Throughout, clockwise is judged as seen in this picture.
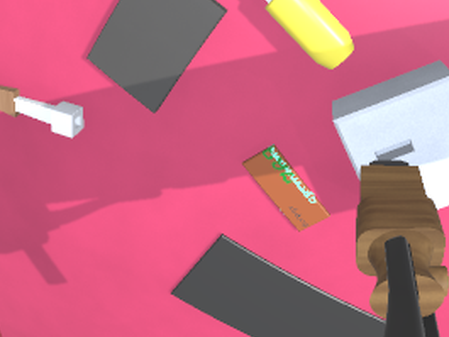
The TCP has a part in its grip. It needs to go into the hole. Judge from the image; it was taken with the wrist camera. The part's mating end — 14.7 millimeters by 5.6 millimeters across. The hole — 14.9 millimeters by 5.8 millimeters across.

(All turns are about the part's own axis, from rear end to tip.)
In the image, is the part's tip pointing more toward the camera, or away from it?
away
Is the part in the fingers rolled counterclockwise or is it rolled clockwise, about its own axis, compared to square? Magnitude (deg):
22 degrees clockwise
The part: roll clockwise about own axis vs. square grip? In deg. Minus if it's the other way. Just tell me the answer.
22
